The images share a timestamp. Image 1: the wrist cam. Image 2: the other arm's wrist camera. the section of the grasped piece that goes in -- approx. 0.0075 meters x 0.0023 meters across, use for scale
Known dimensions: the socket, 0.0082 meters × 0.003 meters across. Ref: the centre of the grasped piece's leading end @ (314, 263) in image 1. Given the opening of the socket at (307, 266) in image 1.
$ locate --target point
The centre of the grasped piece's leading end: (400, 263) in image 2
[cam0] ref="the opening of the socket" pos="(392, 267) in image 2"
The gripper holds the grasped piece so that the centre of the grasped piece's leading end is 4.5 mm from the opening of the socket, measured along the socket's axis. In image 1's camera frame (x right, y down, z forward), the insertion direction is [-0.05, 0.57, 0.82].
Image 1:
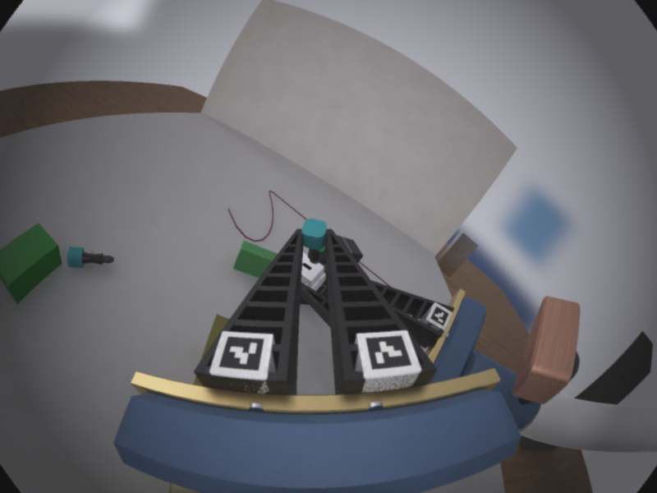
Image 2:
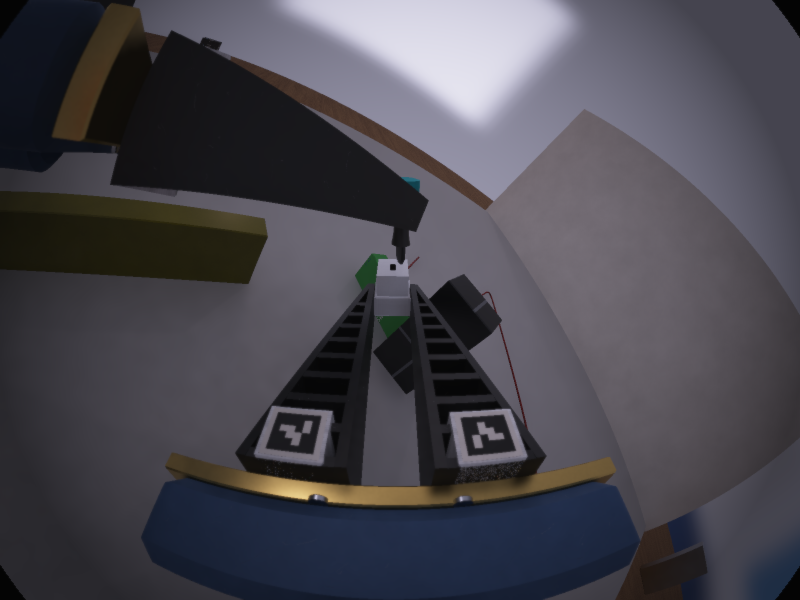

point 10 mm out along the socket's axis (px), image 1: (306, 259)
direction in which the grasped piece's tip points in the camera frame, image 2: [-0.03, 0.85, 0.52]
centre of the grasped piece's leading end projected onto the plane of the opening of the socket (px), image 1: (314, 266)
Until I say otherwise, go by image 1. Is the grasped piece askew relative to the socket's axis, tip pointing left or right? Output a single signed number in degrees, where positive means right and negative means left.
0
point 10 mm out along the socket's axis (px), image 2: (393, 250)
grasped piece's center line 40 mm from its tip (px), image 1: (314, 231)
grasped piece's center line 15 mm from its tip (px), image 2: (400, 236)
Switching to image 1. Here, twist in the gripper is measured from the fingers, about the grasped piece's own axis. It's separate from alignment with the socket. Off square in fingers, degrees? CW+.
+14°
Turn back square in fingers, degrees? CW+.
-14°
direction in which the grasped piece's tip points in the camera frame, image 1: [-0.05, 0.57, 0.82]
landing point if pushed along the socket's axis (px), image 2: (399, 270)
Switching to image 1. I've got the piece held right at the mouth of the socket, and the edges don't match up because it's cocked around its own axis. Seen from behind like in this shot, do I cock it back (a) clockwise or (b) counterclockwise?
a
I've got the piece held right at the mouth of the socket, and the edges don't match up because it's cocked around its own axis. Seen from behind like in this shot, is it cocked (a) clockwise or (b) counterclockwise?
b
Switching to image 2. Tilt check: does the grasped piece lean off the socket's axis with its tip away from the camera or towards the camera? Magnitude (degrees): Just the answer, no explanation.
0°
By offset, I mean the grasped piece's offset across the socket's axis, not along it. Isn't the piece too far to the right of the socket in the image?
Yes
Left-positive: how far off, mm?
-3.9 mm
